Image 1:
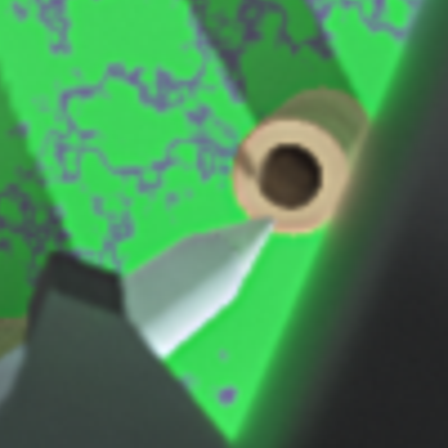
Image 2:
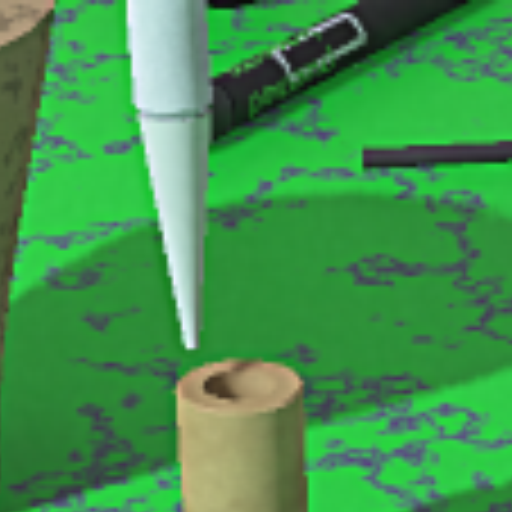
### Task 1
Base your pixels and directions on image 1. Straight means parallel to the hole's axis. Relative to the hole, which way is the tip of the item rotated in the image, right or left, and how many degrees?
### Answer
Right, 5 degrees
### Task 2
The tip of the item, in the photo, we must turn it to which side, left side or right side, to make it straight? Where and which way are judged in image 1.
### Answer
left
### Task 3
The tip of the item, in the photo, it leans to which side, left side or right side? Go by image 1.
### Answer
right
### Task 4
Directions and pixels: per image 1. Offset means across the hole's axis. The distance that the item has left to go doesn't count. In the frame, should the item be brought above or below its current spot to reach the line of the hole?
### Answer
Above
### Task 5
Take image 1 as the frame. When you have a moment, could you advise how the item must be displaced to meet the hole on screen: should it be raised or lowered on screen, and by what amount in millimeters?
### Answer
Raised, 5 mm
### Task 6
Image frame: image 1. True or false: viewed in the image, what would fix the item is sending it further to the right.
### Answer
True
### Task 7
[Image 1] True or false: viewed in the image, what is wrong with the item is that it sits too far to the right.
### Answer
False
